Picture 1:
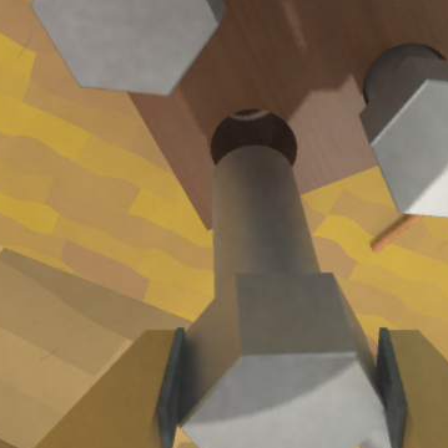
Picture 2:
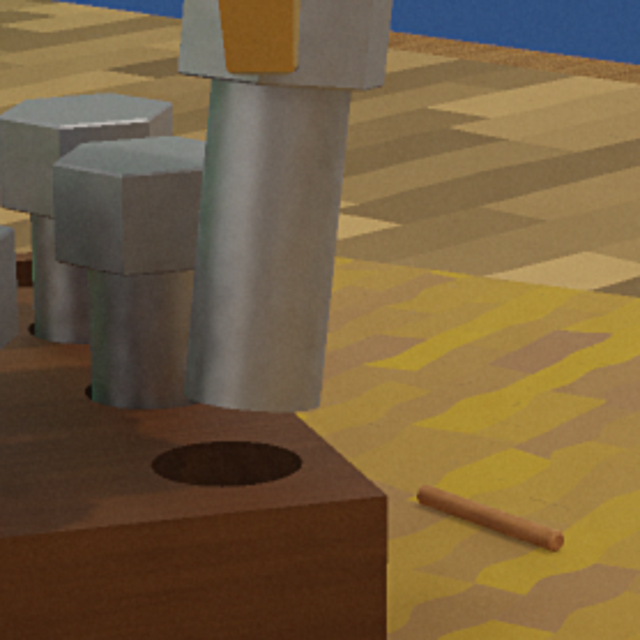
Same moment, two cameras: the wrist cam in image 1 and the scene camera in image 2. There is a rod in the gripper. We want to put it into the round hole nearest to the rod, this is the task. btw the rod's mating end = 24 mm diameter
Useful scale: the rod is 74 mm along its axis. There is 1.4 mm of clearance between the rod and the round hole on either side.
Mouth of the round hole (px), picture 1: [253, 149]
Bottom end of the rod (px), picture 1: [253, 180]
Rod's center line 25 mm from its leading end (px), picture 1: [261, 236]
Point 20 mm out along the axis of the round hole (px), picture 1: [250, 180]
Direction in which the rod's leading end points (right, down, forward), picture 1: [-0.13, -0.44, 0.89]
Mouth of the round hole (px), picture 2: [226, 463]
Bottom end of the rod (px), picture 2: [251, 399]
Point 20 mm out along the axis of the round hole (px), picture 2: [225, 353]
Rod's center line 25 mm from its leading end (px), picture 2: [265, 256]
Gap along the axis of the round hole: 12 mm
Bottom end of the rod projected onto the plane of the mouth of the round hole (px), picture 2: [252, 463]
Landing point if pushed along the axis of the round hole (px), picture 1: [255, 162]

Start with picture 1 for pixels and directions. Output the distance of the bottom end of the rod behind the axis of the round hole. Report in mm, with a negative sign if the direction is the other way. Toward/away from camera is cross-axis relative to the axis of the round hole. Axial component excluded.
5

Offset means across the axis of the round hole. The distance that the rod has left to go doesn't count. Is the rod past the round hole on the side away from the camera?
Yes

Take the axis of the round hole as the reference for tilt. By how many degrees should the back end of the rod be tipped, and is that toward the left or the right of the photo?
8°, toward the left.

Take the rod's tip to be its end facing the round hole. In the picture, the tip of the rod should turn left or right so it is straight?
right

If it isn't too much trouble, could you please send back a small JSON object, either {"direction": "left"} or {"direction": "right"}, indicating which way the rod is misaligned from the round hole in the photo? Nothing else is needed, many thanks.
{"direction": "right"}

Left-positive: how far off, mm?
-1 mm

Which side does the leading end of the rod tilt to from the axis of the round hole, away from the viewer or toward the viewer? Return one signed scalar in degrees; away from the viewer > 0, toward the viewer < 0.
-4

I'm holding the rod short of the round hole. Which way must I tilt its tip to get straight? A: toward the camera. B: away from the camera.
B
